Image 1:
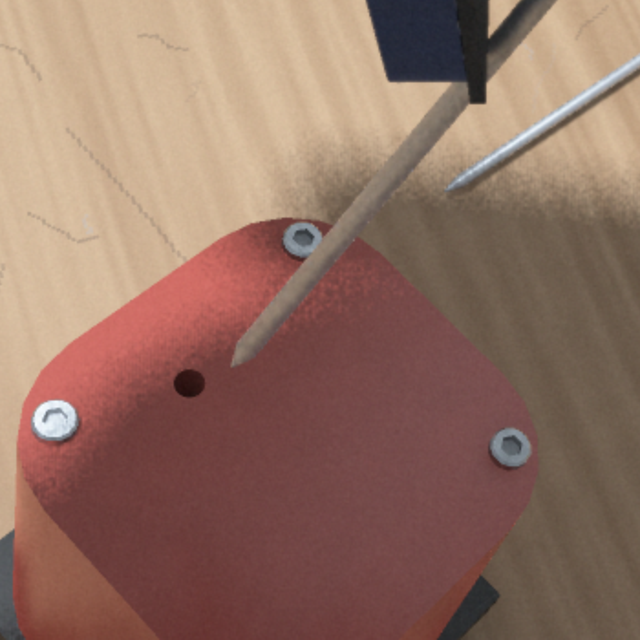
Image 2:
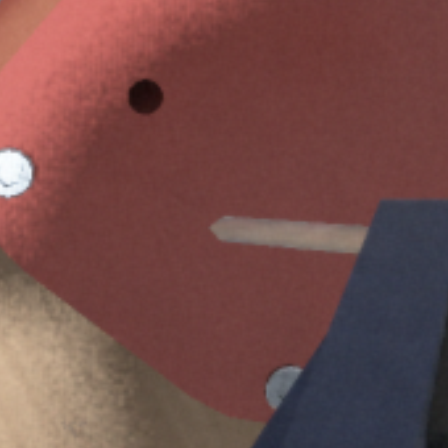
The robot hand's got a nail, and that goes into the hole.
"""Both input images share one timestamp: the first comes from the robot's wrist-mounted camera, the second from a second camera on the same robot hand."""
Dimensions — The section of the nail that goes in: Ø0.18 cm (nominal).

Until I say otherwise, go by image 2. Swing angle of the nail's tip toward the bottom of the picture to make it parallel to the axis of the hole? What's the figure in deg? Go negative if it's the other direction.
-7

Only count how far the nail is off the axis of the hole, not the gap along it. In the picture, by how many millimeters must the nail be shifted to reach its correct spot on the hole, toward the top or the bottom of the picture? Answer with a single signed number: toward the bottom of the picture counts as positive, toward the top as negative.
-7.3 mm

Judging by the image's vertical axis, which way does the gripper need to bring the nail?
Up

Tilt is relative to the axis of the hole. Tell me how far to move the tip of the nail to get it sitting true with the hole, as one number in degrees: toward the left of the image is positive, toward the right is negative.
-17°

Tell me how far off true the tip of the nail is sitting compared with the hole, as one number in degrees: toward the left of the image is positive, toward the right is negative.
17°
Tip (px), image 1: [232, 366]
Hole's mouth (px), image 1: [189, 383]
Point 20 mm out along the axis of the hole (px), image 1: [212, 278]
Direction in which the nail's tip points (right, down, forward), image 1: [-0.55, 0.60, 0.58]
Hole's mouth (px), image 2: [145, 97]
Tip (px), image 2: [211, 227]
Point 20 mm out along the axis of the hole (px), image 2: [172, 133]
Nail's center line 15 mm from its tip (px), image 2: [300, 235]
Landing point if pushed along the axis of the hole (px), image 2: [181, 184]
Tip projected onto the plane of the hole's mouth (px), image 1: [208, 460]

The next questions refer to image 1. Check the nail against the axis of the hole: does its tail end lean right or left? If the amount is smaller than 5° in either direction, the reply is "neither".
Right

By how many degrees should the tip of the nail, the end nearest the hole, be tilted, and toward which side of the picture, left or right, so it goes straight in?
16° to the right

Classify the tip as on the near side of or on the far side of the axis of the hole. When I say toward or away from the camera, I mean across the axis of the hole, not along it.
Near side

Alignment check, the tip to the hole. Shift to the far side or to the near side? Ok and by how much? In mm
7.1 mm to the far side
